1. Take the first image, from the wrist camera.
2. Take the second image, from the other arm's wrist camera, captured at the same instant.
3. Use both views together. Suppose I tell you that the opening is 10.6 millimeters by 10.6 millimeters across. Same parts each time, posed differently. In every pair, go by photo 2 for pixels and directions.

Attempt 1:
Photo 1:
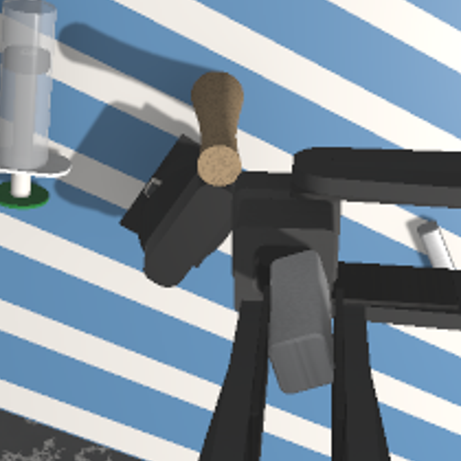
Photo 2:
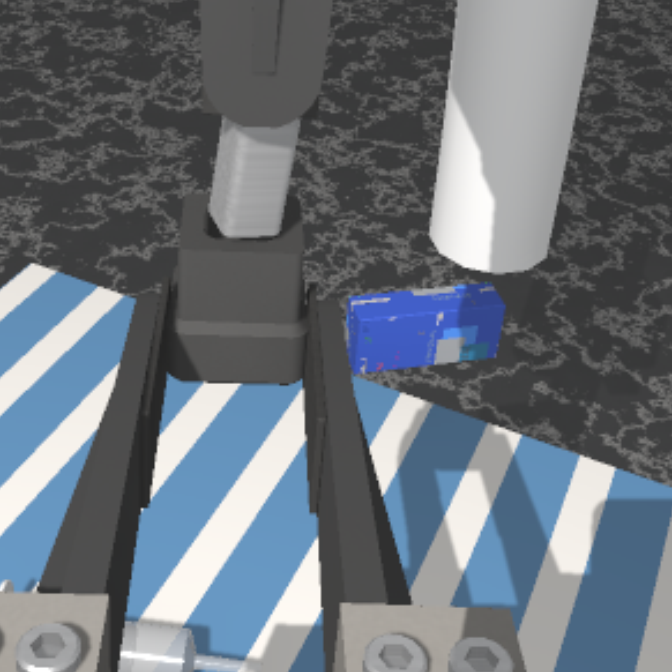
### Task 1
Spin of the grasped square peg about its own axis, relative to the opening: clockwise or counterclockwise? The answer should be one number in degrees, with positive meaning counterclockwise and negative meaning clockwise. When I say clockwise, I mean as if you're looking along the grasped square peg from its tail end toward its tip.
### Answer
+19
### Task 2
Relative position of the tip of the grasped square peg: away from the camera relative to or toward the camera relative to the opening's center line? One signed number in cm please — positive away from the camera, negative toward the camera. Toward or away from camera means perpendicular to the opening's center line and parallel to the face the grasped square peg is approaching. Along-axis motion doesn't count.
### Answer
-0.31
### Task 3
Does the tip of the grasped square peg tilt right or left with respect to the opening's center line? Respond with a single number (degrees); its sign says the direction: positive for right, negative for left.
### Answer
-6
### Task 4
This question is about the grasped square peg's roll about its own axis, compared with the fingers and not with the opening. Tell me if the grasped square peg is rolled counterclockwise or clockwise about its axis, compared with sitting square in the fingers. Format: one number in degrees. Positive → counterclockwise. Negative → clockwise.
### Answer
+19
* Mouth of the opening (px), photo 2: (242, 221)

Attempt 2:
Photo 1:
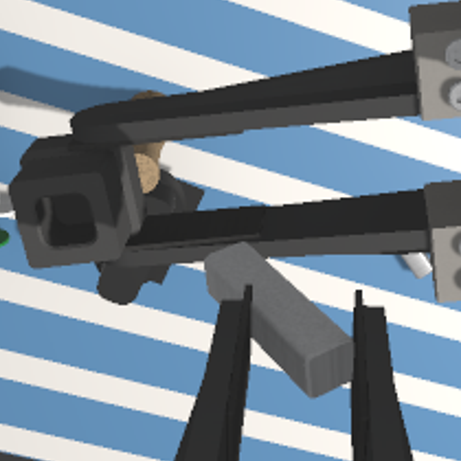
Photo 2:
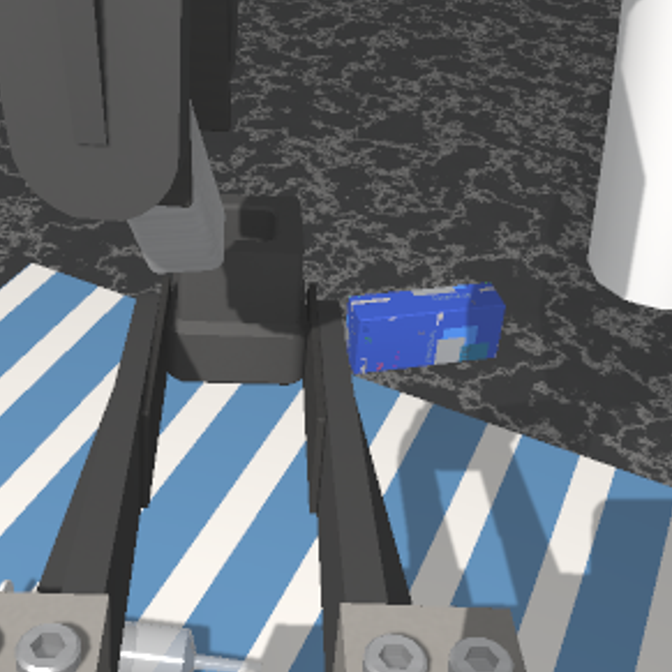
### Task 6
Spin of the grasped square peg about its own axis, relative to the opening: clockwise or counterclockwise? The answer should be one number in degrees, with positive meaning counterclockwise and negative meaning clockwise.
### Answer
-1
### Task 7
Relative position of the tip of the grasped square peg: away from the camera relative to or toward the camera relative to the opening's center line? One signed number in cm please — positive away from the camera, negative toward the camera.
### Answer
-3.26
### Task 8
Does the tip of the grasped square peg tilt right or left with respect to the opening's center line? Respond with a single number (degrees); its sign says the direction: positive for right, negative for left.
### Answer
+10
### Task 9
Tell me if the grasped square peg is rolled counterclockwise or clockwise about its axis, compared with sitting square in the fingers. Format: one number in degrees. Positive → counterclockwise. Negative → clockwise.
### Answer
+8
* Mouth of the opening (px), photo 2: (242, 221)
